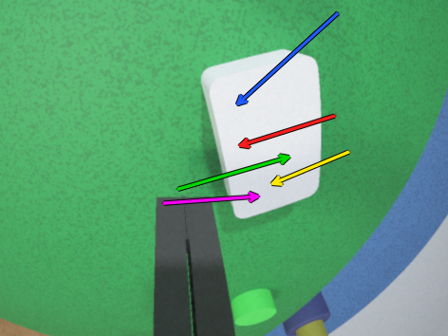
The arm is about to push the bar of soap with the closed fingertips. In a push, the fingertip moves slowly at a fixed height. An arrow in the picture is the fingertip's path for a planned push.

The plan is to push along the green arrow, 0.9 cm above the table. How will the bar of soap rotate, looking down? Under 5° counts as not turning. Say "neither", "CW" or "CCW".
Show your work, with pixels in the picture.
The push goes from (178, 188) to (288, 157).
In the picture, it goes mostly right.
The center of mass is at (267, 137). Projected to the push's height, it's at (264, 133).
The push's line passes below the center of mass.
Pushing right, below the center of mass, turns it counterclockwise.
Answer: CCW
